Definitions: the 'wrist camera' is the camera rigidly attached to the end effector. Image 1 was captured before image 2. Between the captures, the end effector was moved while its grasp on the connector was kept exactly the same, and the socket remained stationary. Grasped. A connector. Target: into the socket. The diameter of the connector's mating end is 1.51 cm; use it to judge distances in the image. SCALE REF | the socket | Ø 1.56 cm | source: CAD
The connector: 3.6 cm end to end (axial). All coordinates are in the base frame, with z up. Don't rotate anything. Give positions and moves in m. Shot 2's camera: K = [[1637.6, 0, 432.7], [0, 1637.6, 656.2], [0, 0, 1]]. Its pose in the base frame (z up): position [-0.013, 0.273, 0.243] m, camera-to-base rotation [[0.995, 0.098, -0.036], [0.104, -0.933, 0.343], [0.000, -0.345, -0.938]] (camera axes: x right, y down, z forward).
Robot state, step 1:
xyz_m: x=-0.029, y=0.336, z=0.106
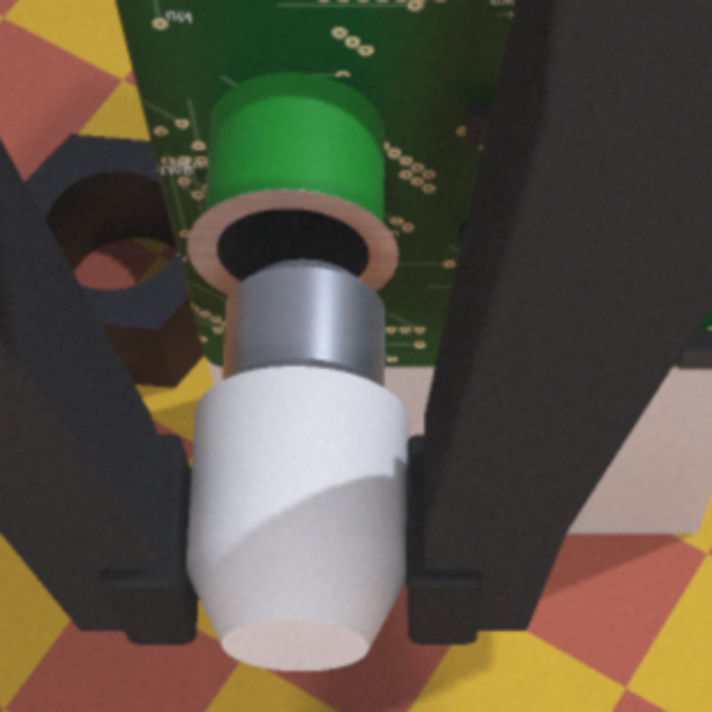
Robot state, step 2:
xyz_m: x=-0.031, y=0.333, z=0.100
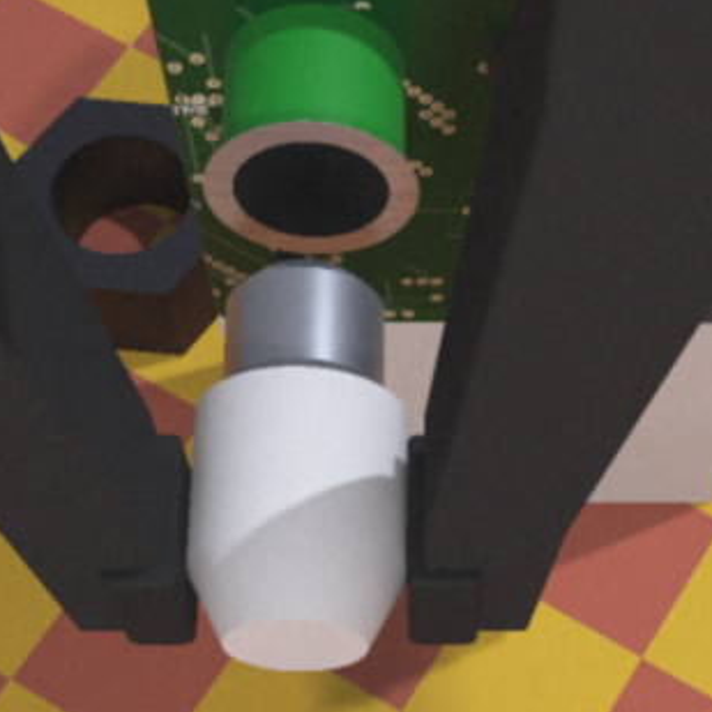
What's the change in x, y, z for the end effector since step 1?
x=-0.002, y=-0.003, z=-0.006

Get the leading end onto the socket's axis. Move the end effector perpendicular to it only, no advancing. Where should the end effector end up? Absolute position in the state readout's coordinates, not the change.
x=-0.031, y=0.333, z=0.099

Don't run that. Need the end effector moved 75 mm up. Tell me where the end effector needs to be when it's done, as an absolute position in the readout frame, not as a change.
x=-0.031, y=0.333, z=0.175
